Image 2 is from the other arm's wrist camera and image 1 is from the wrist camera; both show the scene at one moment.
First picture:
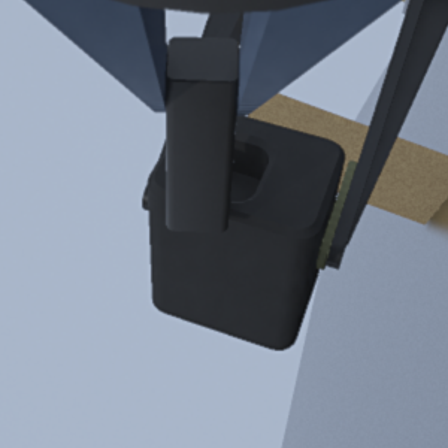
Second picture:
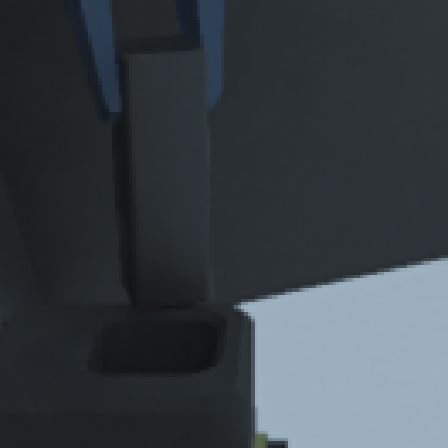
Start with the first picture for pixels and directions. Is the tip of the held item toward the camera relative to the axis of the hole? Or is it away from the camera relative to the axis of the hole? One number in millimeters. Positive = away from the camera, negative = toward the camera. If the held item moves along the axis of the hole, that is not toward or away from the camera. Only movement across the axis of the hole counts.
-16.8
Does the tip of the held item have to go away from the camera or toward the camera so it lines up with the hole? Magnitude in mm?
Away, 16.8 mm
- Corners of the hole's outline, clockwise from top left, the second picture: [101, 312], [220, 312], [211, 370], [80, 370]
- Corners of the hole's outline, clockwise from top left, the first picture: [199, 125], [274, 146], [249, 202], [169, 178]
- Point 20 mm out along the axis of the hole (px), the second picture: [146, 226]
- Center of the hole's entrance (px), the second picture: [153, 339]
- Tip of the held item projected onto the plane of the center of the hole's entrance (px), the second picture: [166, 294]
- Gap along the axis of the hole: 0.8 mm
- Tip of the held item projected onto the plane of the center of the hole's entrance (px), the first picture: [198, 211]
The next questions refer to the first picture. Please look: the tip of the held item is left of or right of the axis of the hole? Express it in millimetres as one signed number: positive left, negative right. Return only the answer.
5.6
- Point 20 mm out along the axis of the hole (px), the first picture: [227, 102]
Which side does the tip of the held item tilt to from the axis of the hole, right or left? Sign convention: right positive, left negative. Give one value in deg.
0
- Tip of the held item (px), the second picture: [165, 290]
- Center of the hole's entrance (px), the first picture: [223, 162]
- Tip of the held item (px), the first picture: [198, 209]
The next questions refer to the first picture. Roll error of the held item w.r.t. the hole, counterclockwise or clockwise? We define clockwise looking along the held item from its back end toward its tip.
Counterclockwise
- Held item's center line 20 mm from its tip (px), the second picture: [160, 185]
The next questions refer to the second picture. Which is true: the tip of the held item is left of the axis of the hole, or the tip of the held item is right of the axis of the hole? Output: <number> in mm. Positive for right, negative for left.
2.6
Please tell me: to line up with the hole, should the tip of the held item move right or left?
Left
